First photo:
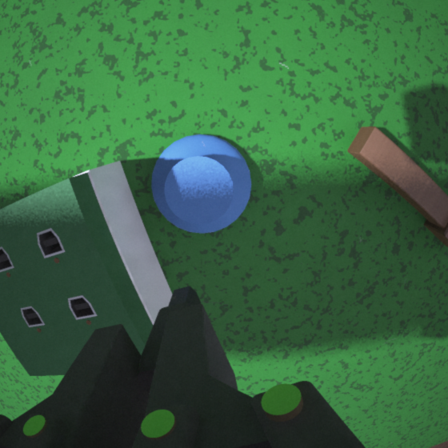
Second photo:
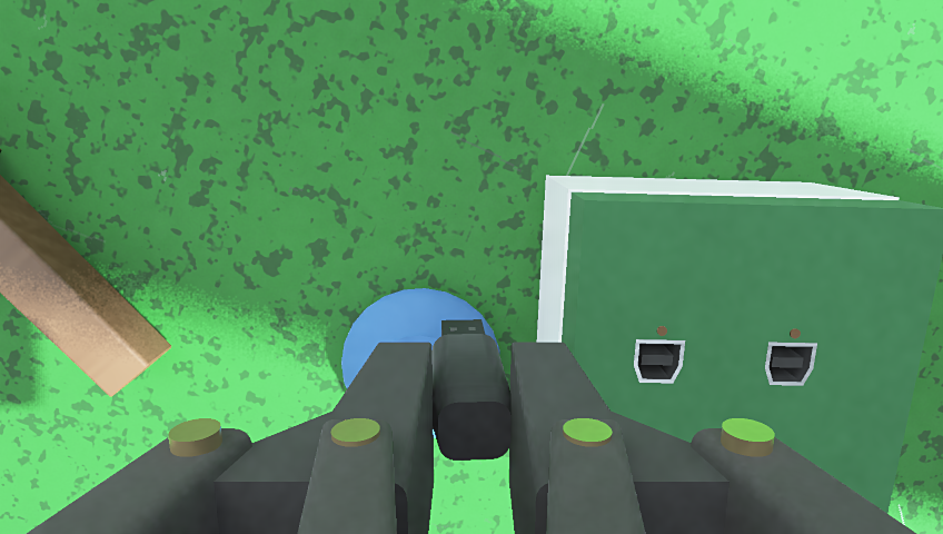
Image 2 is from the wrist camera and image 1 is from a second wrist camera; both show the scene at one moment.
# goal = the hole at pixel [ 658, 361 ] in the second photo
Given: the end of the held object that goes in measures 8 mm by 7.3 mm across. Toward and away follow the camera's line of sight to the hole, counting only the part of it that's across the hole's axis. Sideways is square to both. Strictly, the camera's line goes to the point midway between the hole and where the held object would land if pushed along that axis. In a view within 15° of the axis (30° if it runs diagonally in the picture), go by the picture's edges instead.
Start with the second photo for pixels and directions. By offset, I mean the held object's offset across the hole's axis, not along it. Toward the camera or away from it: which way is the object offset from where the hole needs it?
Toward

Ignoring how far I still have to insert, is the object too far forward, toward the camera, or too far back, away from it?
It's too far forward.

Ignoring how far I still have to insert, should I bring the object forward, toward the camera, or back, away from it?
I should bring it back.

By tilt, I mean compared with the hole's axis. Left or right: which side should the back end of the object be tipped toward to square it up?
Left

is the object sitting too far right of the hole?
no
